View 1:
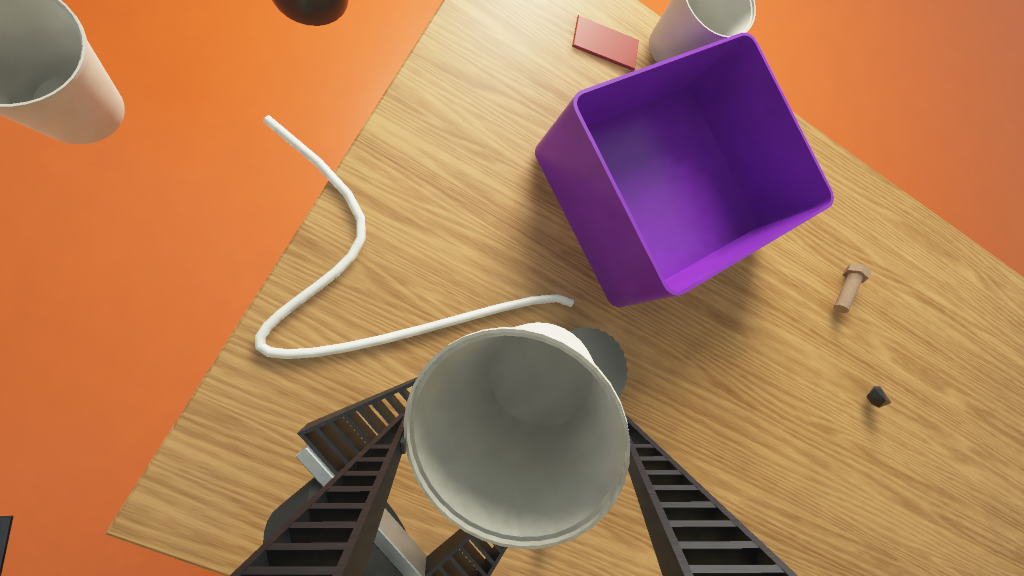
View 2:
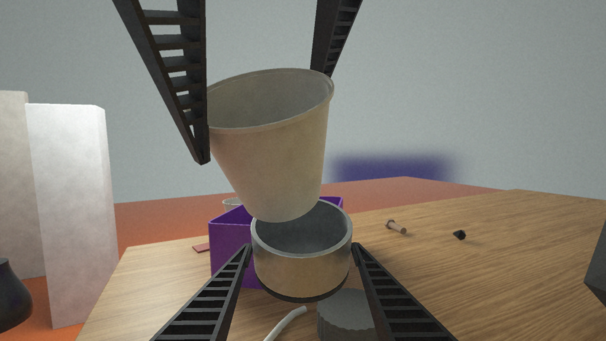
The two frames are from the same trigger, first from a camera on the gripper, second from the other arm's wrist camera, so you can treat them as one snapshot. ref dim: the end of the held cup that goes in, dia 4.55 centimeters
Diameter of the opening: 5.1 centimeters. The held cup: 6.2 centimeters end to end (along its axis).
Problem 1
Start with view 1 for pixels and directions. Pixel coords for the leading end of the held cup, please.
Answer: (540, 375)
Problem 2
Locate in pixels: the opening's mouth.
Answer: (528, 409)
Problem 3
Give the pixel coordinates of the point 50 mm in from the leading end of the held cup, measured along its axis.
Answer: (518, 425)
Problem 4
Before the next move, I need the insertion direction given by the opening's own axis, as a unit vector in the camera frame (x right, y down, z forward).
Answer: [-0.05, -0.07, 1.00]
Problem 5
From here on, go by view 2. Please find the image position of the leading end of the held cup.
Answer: (282, 193)
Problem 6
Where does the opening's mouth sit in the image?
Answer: (301, 221)
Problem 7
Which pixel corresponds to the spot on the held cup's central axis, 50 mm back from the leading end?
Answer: (264, 115)
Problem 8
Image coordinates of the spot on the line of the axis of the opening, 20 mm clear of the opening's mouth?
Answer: (301, 190)
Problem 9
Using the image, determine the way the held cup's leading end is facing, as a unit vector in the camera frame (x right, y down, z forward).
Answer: [0.12, 0.79, 0.61]
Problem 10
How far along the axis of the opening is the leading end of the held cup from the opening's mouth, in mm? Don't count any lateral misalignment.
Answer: 10.2 mm
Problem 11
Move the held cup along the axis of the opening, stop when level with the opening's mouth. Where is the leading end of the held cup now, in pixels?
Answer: (282, 207)
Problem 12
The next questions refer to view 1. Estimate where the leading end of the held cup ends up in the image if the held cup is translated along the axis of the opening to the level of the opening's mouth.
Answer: (538, 369)
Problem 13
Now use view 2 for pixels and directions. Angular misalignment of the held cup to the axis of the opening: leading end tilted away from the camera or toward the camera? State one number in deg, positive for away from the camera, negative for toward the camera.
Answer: 13
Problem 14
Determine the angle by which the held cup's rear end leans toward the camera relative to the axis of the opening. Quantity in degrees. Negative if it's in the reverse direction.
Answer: 13
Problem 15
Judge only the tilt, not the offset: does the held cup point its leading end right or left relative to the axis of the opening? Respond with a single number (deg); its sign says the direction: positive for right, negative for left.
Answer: 7
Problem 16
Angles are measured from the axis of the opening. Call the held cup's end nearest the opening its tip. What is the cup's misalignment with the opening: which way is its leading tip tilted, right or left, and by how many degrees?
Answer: Right, 7 degrees
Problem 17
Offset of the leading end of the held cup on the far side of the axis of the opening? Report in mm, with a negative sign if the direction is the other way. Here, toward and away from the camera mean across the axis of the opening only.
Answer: 15.3
